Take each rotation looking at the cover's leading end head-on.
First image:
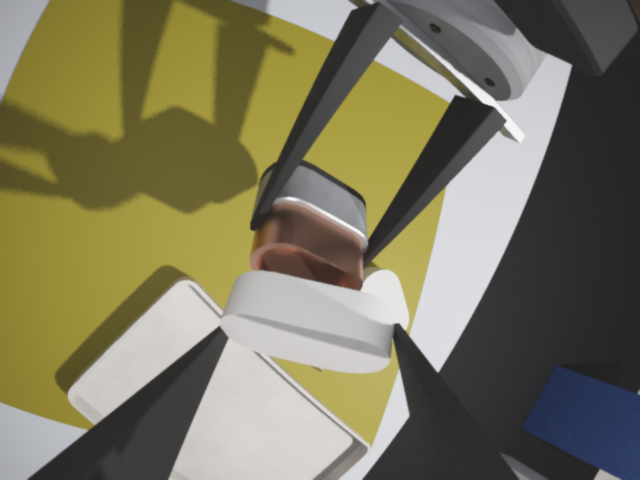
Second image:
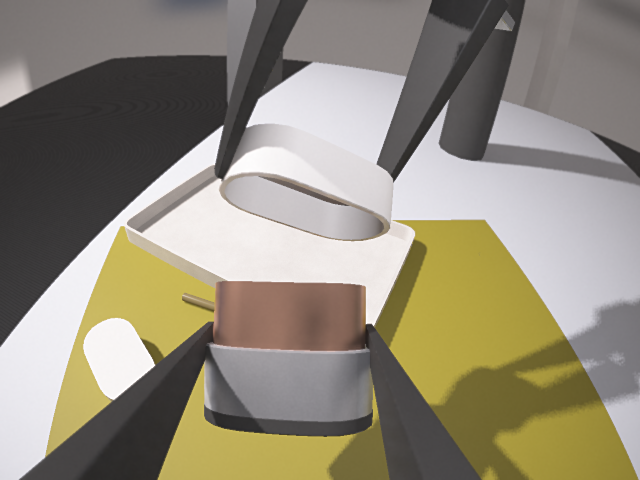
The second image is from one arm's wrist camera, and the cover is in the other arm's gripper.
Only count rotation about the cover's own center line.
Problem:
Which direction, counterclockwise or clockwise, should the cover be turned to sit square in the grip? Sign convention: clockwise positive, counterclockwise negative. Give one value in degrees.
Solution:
9
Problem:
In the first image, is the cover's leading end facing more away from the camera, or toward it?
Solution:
away
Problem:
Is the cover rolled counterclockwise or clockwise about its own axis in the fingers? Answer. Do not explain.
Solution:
counterclockwise
